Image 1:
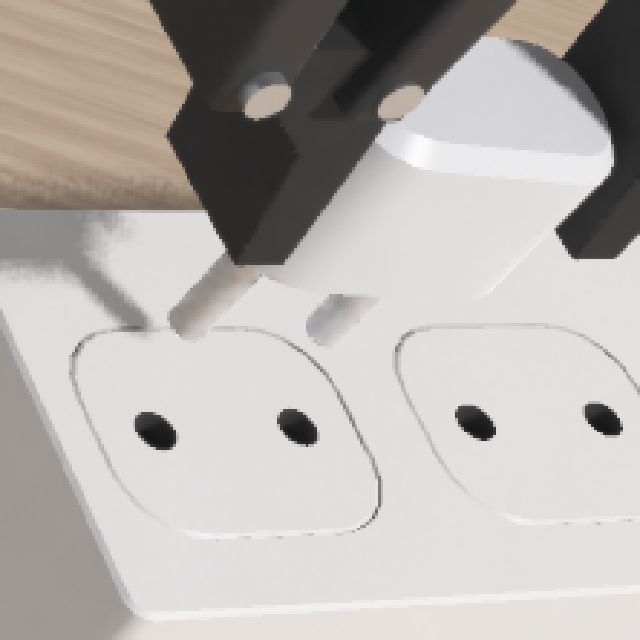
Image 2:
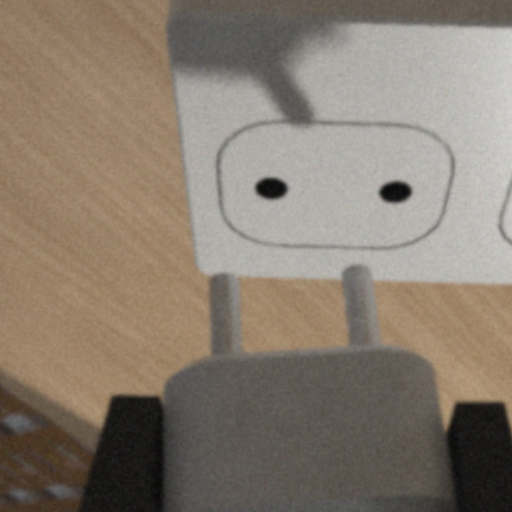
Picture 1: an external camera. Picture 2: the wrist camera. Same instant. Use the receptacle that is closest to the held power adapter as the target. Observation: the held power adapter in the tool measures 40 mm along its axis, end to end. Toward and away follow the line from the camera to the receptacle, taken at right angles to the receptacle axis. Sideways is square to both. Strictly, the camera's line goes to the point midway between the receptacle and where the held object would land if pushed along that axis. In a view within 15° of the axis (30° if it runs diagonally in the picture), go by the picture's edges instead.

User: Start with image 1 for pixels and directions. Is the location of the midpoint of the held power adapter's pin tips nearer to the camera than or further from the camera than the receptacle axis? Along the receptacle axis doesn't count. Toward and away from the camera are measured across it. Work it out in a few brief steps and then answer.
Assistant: Image 1: leading end at (252, 331), receptacle at (227, 429)
Image 2: leading end at (290, 274), receptacle at (333, 190)
Let g be the gap along the axis, d the offset away from image 1's camera, and s the offset to the right in image 1
s ≈ -4.2 mm
In image 1 it looks 9.6 mm out along the axis: 0.76 g + 0.64 d = 9.6
In image 2 it looks 11.8 mm out along the axis: 0.75 g - 0.39 d + 0.54 s = 11.8
Solving: g = 16.4 mm, d = -4.5 mm
Answer: Nearer
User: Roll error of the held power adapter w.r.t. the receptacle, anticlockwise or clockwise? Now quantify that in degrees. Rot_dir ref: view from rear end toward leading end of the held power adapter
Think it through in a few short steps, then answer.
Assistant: Across its leading end, its midline runs from (244, 314) to (260, 347)
Matched to the receptacle, that would run from (244, 314) to (259, 347)
So it's rolled about 1° anticlockwise
Answer: 1 deg anticlockwise
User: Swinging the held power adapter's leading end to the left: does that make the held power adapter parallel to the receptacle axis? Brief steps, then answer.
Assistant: Leading end at (252, 331)
30 mm back along its center line: (424, 151)
If it were straight, that would be at (397, 140)
The difference has a component of 28.3 px to the right
At about 10.24 px/mm, that's 28.3 / 10.24 = 2.8 mm
Its rear end leans asin(2.8 / 30) = 5° that way, so its leading end points to the left
Answer: No
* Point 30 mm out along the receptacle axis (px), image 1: (365, 251)
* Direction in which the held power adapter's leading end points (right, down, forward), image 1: [-0.49, 0.60, 0.64]
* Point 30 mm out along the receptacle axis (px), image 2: (333, 358)
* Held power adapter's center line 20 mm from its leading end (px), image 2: (300, 399)
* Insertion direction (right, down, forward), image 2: [0.02, -0.86, 0.51]
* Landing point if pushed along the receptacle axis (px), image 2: (292, 187)
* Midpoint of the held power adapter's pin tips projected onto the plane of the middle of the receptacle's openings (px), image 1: (179, 427)
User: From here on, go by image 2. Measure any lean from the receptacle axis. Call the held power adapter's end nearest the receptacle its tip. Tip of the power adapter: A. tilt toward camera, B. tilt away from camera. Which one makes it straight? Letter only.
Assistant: B
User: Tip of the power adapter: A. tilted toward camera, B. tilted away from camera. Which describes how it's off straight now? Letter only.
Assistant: A
